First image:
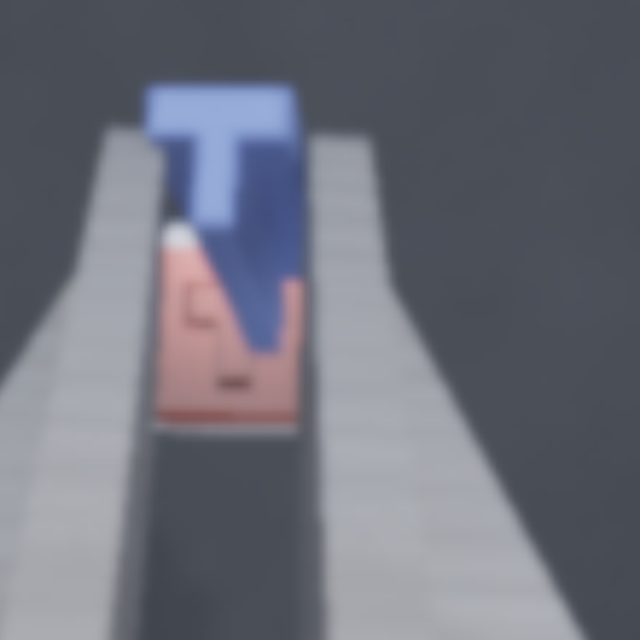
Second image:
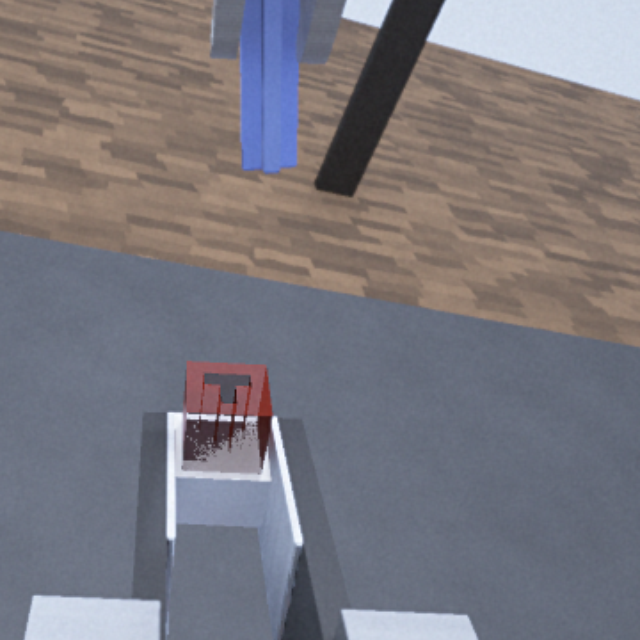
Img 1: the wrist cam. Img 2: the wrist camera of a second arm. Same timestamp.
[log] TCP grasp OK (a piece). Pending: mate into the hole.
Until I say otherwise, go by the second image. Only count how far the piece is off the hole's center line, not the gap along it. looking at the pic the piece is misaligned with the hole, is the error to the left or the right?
to the right

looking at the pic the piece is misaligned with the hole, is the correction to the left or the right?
to the left

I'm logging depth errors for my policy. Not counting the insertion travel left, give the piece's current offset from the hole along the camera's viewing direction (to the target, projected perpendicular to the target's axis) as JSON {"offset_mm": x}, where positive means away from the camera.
{"offset_mm": 4.1}

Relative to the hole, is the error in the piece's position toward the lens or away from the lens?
Away from the lens

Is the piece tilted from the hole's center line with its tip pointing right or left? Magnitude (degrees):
right, 9°

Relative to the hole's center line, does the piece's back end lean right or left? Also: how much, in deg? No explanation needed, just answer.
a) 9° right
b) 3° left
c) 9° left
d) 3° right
c

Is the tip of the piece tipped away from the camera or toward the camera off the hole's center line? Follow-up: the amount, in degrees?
toward, 15°
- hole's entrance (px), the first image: (234, 336)
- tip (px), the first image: (269, 297)
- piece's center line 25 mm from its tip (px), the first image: (221, 172)
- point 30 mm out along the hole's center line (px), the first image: (234, 358)
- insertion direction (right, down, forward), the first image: [0.01, 0.05, 1.00]
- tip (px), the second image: (270, 170)
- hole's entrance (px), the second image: (228, 387)
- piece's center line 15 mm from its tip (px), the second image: (270, 38)
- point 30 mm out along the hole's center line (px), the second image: (253, 206)
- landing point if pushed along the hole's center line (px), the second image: (239, 373)
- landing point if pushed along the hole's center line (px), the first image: (262, 284)

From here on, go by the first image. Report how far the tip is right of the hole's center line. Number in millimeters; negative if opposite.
+2.1

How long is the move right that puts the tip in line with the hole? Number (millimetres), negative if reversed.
-2.1
